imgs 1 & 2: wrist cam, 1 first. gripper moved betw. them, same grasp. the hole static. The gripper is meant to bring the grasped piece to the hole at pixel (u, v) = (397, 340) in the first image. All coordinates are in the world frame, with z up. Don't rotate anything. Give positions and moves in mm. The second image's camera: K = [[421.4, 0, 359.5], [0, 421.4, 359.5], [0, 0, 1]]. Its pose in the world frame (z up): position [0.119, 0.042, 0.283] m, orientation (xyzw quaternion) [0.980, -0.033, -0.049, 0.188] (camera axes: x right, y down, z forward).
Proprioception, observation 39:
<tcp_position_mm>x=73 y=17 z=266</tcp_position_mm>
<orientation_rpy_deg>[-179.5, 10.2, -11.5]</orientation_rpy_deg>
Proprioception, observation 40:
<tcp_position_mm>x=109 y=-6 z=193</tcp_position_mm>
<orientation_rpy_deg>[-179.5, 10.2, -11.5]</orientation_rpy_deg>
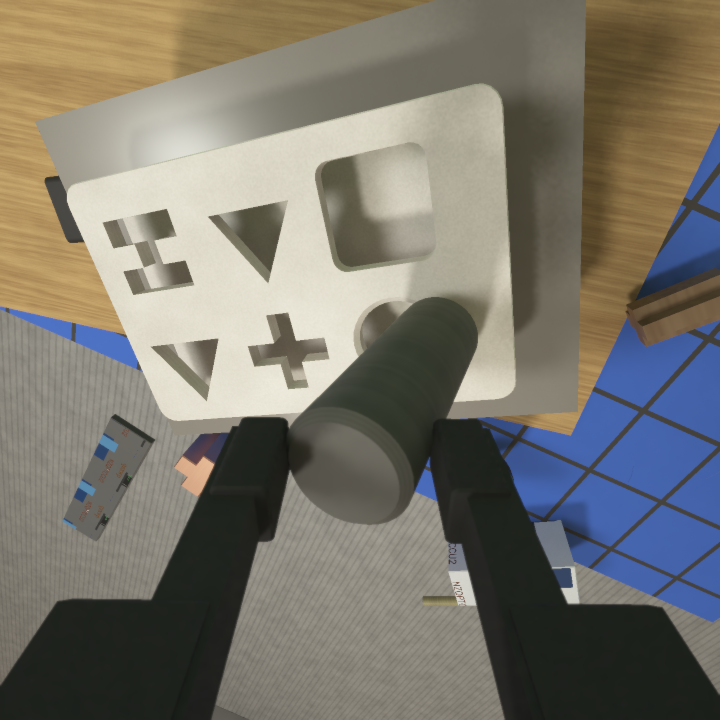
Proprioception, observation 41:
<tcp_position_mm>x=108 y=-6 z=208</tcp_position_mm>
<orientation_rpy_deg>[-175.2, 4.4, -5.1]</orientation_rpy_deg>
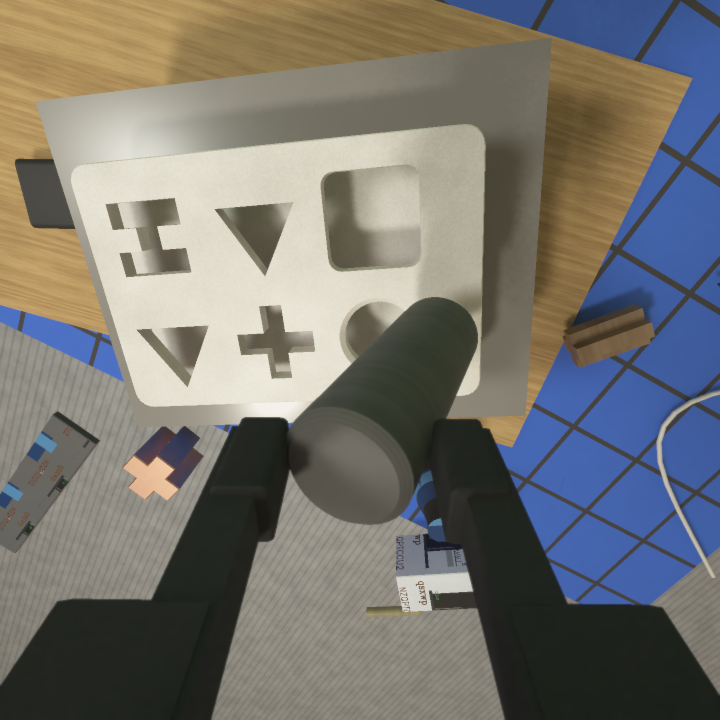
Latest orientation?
[-175.2, 4.4, -5.1]
